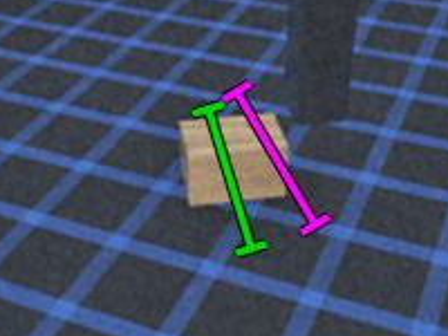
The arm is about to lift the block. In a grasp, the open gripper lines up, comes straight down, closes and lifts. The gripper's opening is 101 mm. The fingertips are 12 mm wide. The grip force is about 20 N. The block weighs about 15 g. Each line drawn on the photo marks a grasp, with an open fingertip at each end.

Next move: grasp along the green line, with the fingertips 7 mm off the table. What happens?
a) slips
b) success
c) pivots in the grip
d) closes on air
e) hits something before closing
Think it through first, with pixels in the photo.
Open fingertips: (208, 109) and (251, 248)
Way in: clear.
The fingers overlap it by 18 mm from their tips.
Width at the pads: 25 mm
Once gripped, the pads press on it head-on.
Weight: about 15 g
Center of mass: (232, 158), 2 mm horizontally from the middle of where it's gripped
The pads can hold that.
Answer: b
